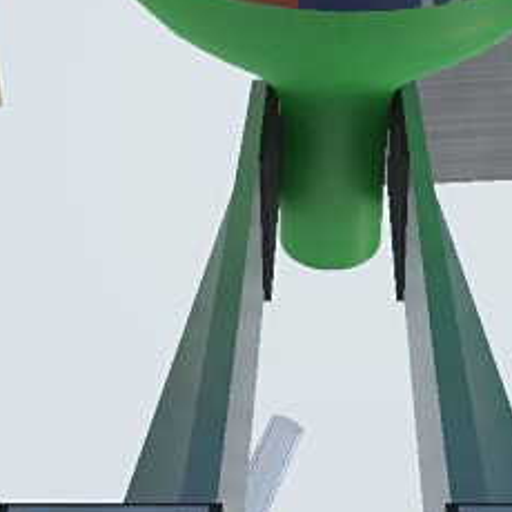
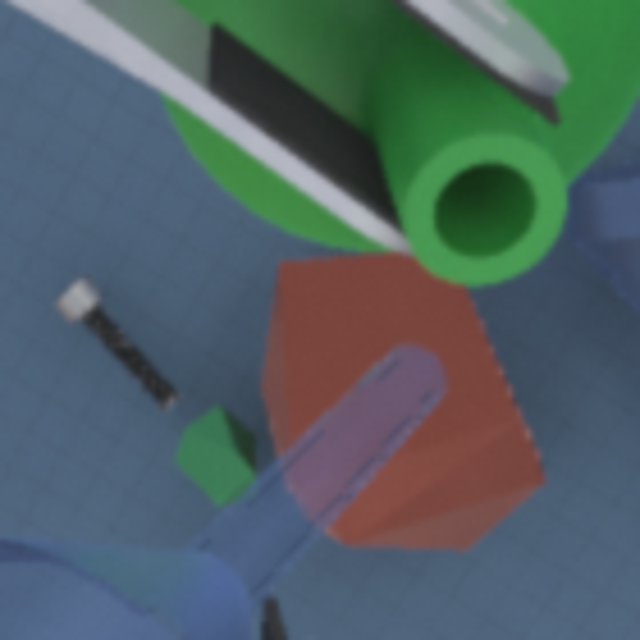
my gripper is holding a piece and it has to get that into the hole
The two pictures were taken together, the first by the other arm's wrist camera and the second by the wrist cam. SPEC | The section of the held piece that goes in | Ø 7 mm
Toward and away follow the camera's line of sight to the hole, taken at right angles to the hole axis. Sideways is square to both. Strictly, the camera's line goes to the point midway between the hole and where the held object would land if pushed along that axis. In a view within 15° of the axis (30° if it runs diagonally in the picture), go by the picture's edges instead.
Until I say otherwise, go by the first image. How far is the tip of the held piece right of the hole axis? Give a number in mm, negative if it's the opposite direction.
-6

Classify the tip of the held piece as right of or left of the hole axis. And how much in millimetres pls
6 mm left

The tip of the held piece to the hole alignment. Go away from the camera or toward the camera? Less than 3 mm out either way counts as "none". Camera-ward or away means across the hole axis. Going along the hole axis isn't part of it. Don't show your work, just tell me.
away

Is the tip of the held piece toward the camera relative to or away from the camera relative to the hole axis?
toward

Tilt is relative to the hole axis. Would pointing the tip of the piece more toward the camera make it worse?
No
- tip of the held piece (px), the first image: x=287, y=424
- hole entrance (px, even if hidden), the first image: x=330, y=236
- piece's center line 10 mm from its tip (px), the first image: x=262, y=478
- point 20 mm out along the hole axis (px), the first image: x=327, y=331
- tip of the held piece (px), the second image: x=415, y=375
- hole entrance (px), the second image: x=484, y=210
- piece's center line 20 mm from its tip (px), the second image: x=299, y=496
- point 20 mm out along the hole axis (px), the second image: x=522, y=311
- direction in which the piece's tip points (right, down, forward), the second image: [0.55, -0.58, 0.60]
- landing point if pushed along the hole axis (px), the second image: x=368, y=209
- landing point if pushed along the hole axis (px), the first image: x=287, y=277

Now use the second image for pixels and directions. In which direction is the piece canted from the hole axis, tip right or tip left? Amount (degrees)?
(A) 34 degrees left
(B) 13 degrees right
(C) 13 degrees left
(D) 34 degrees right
D

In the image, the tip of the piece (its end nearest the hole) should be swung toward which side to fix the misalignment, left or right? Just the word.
left
